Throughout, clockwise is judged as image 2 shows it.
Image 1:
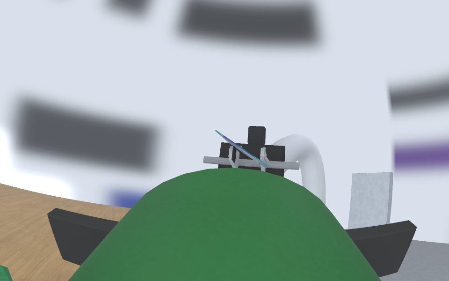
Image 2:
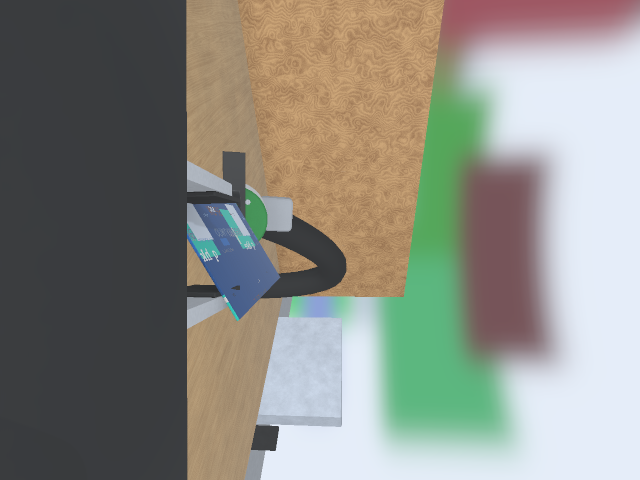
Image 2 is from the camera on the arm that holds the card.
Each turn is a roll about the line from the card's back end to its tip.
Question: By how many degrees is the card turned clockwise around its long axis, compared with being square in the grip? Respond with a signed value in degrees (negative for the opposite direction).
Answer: -30
